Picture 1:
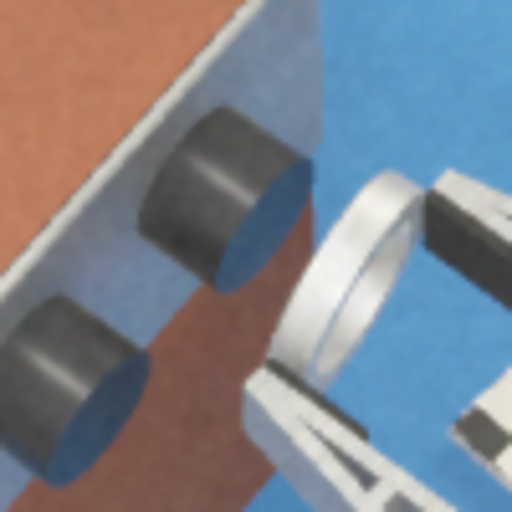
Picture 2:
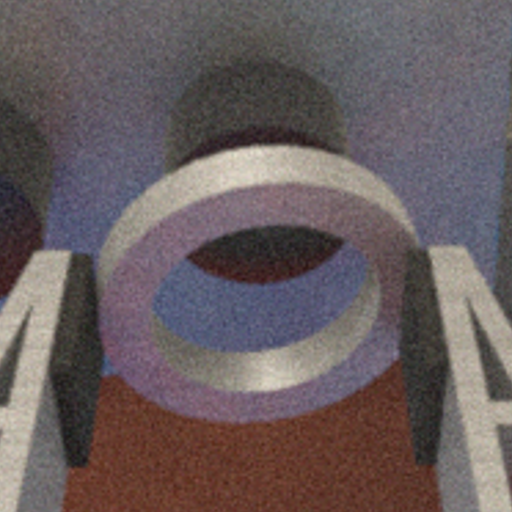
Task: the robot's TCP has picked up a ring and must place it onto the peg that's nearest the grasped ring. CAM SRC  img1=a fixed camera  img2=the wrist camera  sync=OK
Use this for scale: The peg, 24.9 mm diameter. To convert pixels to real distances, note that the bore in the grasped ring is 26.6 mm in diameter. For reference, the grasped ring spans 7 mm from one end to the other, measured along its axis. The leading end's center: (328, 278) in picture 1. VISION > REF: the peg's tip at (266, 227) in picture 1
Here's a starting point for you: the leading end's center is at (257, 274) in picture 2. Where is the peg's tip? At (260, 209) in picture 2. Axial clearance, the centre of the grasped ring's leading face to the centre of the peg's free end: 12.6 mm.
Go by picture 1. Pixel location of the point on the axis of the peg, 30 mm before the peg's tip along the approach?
(424, 337)
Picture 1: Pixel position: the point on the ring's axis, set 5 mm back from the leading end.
(356, 294)
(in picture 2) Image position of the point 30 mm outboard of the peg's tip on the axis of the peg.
(272, 377)
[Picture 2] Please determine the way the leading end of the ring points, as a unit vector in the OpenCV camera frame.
[-0.13, -0.68, 0.72]
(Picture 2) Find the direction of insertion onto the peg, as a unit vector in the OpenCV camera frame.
[-0.03, -0.65, 0.76]
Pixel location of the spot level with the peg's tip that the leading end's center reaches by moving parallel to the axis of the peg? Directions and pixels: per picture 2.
(253, 210)
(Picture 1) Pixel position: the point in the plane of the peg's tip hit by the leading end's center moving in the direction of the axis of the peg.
(262, 232)
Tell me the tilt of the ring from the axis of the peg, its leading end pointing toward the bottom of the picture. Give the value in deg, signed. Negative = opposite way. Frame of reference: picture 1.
4.2
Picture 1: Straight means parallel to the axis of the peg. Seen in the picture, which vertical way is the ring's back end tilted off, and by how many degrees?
Up, 4.2°
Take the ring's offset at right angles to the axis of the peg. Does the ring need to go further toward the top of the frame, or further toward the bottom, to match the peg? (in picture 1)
Further toward the top
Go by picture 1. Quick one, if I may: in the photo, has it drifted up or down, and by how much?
Down, 1 mm
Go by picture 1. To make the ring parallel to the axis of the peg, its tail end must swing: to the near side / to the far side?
Near side
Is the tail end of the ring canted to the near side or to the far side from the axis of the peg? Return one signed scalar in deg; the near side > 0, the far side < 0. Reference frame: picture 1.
-5.1
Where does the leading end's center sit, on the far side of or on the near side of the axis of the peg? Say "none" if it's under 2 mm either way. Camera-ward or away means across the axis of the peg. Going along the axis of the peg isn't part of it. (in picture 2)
none
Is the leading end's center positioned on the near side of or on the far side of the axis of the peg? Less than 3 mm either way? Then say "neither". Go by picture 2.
neither
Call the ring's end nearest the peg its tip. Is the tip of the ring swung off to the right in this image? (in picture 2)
No.
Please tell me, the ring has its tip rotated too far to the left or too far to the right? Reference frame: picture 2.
Too far to the left.
